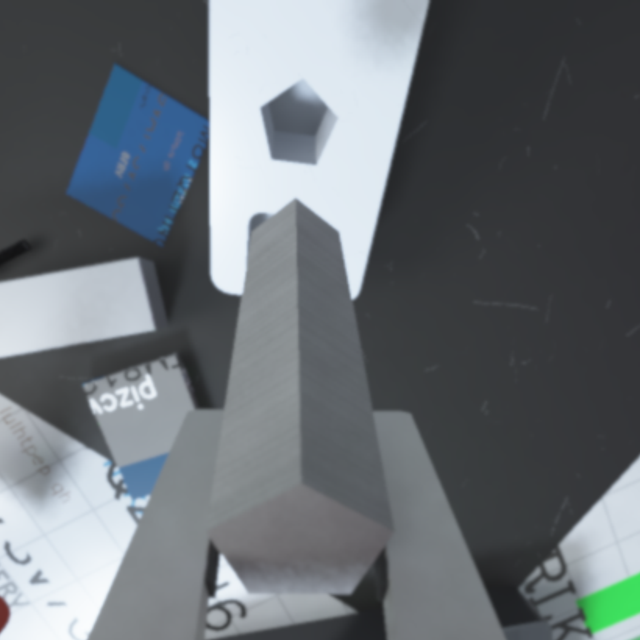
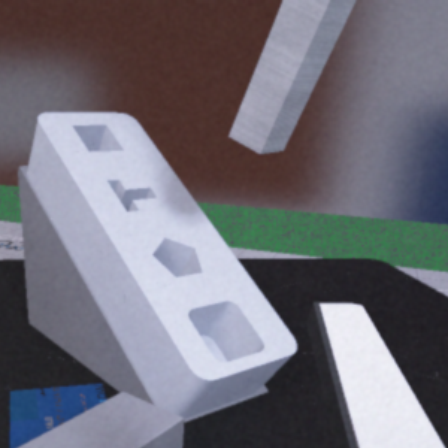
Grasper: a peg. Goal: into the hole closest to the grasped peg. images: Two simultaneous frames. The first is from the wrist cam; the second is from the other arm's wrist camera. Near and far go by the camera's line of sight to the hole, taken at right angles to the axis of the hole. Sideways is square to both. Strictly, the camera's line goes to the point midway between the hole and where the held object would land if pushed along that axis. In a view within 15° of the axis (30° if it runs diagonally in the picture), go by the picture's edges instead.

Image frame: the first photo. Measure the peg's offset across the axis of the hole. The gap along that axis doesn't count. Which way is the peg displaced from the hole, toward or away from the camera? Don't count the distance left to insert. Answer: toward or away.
away
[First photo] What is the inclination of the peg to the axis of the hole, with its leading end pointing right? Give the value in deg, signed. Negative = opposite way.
-1
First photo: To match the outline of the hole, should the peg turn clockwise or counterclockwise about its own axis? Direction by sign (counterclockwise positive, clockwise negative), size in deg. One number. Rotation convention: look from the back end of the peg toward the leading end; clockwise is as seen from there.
-7
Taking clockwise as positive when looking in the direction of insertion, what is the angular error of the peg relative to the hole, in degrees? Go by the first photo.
-7°
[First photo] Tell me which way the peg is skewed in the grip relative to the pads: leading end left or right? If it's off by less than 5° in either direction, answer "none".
none
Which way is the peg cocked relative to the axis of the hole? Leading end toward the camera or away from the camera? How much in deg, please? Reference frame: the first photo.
Away, 8°
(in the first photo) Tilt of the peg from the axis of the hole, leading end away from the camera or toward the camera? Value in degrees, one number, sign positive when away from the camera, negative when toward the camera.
8
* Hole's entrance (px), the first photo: [297, 127]
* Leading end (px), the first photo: [295, 246]
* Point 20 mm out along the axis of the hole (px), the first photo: [297, 149]
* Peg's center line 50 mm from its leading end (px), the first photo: [296, 338]
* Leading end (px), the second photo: [254, 139]
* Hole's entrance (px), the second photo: [178, 257]
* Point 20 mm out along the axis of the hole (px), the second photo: [193, 229]
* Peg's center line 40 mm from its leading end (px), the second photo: [301, 32]
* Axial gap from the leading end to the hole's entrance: 74 mm
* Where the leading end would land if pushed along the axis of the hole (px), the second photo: [184, 264]
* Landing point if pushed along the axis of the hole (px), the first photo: [297, 142]
